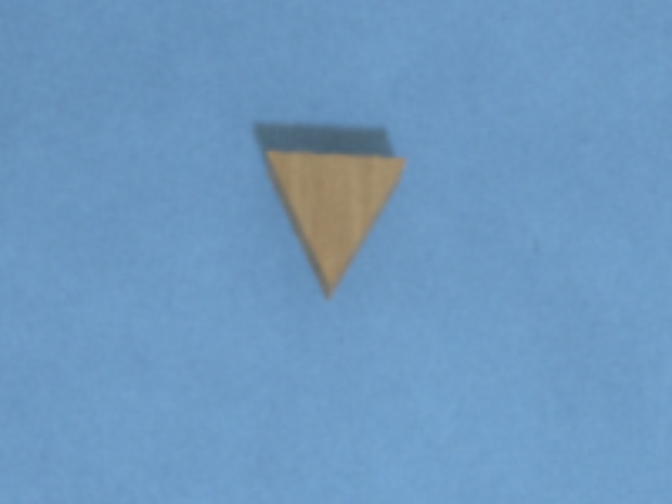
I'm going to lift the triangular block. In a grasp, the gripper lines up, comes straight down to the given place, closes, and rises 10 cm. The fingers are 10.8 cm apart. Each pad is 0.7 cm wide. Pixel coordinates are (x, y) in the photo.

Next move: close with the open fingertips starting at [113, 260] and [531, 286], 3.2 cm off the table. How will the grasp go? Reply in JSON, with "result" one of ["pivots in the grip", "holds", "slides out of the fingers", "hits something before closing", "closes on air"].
{"result": "closes on air"}
